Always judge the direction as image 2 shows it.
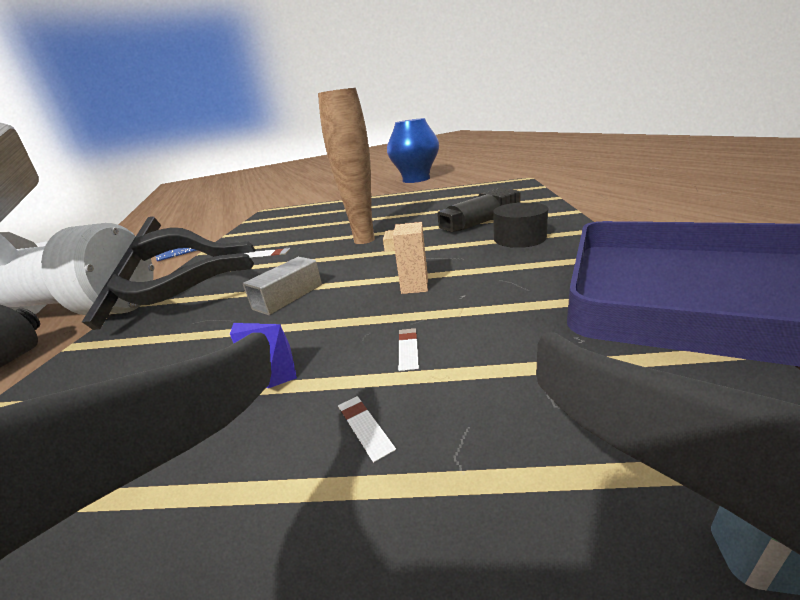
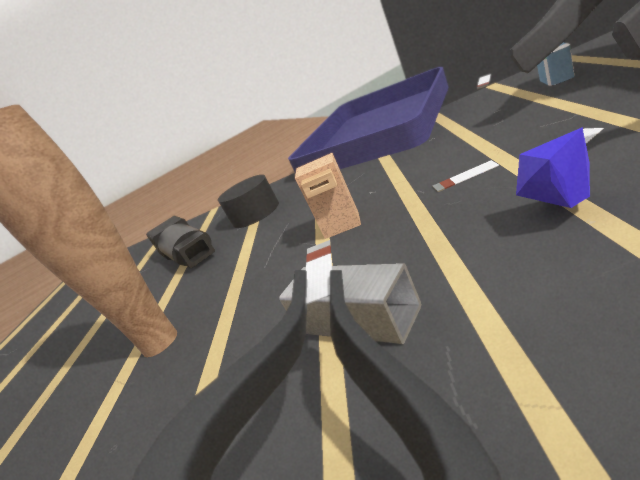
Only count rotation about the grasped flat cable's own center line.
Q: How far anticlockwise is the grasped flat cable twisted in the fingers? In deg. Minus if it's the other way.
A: 24
